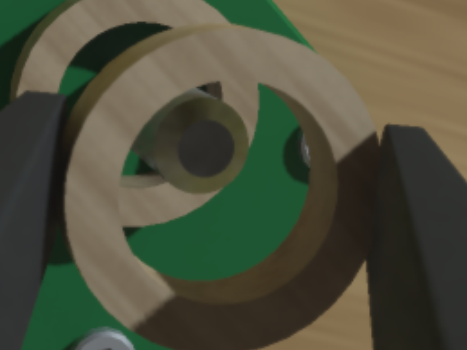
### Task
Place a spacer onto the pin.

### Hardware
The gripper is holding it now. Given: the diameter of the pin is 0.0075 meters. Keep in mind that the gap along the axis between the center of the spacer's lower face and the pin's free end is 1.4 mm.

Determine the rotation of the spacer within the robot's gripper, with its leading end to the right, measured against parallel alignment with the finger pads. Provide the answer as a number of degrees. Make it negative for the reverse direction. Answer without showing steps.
-14
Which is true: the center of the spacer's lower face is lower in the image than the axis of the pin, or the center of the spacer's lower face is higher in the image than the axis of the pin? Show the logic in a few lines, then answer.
Leading end at (209, 175), pin at (206, 148)
Gap along the axis ≈ 1.4 mm
Pushed straight on, it lands at (204, 172)
Its miss has a component of 23.7 px toward the bottom of the picture
Scale that way ≈ 13.09 px/mm
Offset = 23.7 / 13.09 = 1.8 mm
Answer: lower
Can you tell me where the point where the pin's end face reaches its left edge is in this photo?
(177, 150)
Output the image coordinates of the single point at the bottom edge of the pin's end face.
(206, 177)
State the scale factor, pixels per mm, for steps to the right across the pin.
12.9
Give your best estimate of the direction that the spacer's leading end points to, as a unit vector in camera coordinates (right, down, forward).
[-0.35, -0.01, 0.94]
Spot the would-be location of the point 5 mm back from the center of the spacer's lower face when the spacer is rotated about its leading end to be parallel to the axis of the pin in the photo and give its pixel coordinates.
(224, 187)
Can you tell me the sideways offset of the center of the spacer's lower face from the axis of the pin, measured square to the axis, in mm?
1.8 mm
